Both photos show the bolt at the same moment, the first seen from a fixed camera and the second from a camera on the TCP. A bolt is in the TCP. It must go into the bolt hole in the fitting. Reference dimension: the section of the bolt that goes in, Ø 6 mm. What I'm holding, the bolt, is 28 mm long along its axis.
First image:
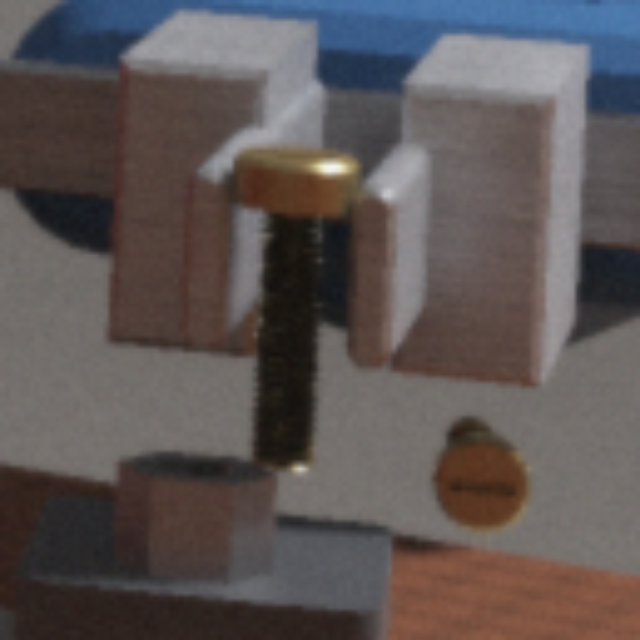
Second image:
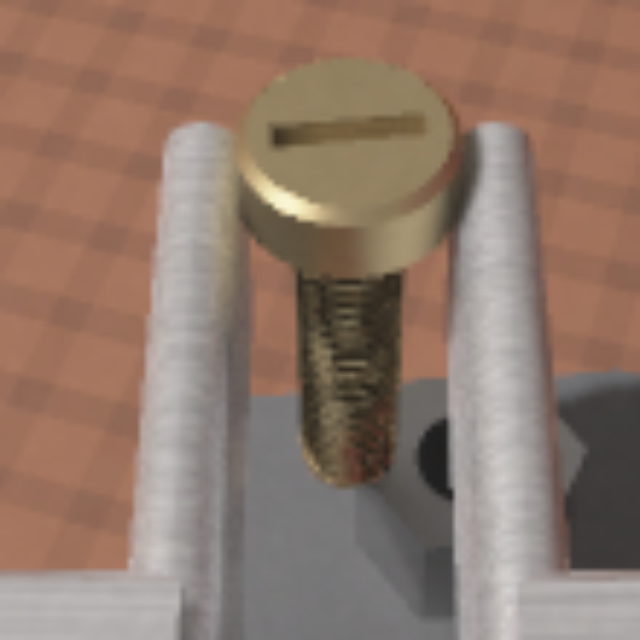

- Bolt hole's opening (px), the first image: [197, 467]
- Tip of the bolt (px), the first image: [281, 464]
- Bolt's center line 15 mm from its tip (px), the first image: [289, 300]
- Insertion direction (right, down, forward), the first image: [-0.04, 1.00, 0.01]
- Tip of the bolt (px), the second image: [349, 450]
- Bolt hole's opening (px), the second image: [472, 458]
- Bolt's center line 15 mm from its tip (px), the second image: [349, 298]
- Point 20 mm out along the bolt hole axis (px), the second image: [492, 250]
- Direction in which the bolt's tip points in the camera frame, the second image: [0.00, 0.67, 0.74]
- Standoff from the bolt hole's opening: 1 mm
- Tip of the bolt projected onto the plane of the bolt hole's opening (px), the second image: [349, 459]
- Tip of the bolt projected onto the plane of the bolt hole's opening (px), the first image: [281, 476]
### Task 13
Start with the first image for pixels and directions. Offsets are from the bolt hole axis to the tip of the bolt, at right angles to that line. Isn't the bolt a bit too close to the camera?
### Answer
Yes
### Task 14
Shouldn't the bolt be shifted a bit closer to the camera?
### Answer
No
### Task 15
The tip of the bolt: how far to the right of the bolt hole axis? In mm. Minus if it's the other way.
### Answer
+8
